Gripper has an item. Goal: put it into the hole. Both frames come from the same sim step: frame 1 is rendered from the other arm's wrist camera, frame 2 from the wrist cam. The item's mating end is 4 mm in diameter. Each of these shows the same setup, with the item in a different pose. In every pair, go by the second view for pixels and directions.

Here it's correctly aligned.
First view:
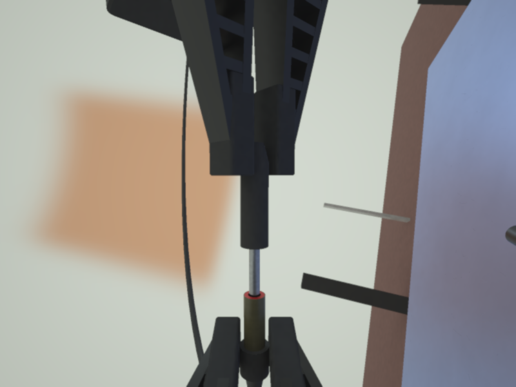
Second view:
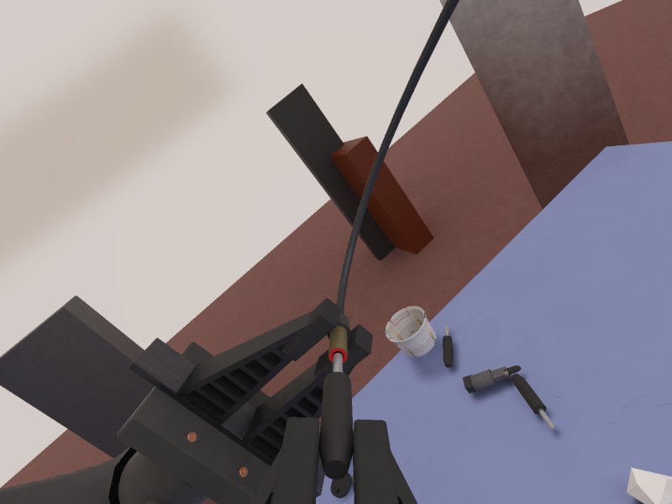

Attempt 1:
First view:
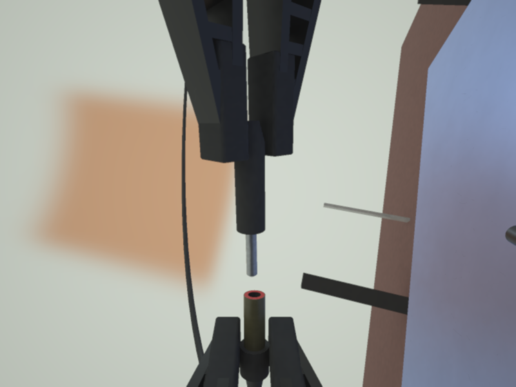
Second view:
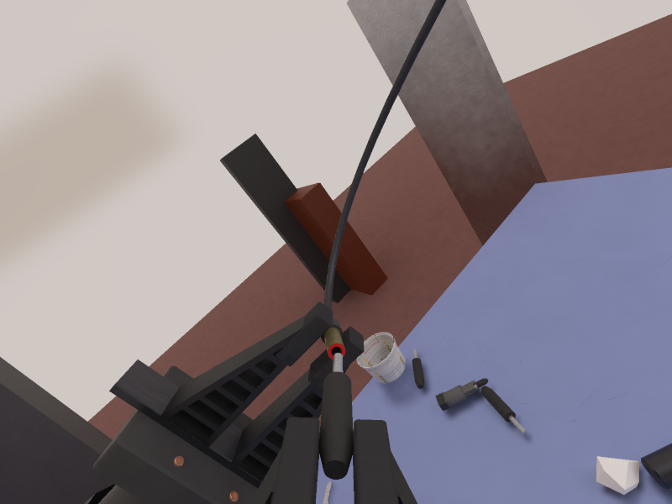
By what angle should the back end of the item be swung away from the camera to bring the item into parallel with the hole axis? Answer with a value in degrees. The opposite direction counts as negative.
-5

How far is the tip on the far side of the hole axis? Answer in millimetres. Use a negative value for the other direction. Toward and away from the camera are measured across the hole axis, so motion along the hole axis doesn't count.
-1.2

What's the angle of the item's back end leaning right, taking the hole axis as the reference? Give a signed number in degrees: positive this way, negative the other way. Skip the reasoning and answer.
-9

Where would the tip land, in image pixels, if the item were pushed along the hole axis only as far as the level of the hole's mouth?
(336, 349)

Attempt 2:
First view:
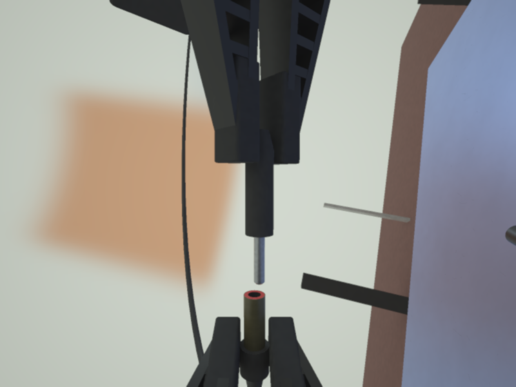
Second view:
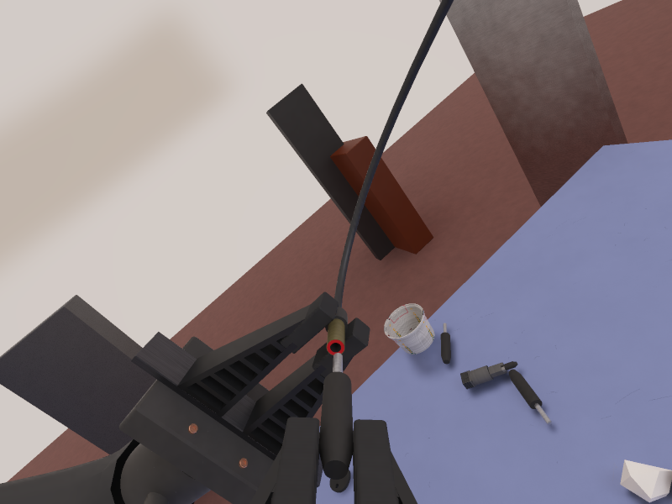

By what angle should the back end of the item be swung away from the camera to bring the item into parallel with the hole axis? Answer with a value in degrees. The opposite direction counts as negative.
0

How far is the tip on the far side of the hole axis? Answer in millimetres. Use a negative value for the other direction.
+1.4

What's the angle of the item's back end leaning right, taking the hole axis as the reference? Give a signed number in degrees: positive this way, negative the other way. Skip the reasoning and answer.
0

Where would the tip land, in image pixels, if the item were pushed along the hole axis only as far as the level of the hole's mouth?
(338, 350)

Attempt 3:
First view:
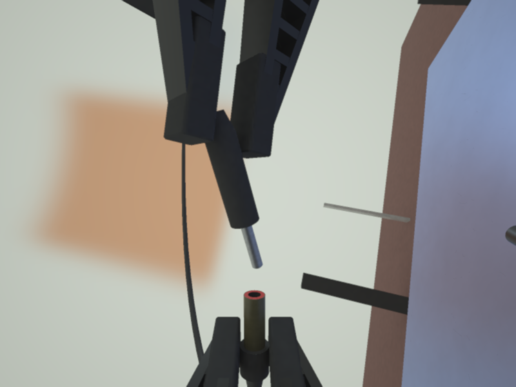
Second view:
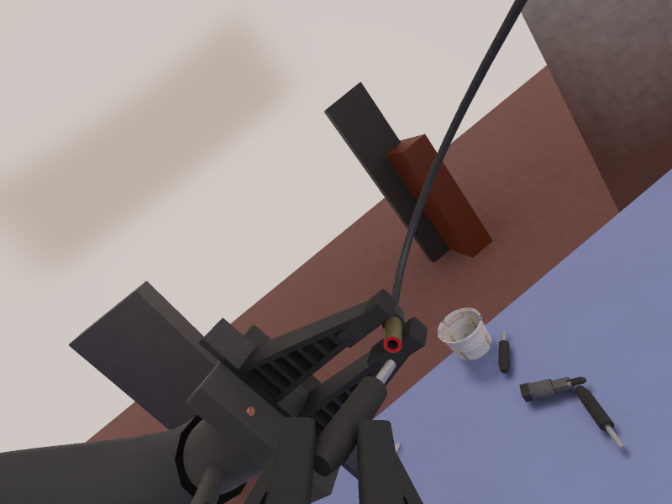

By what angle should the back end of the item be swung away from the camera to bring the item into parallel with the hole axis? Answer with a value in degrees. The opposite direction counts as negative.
0

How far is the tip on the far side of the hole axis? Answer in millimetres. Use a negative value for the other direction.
+2.0

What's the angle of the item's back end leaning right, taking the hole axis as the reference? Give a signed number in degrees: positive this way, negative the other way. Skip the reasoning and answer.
-20

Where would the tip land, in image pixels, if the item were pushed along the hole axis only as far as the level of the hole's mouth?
(392, 348)
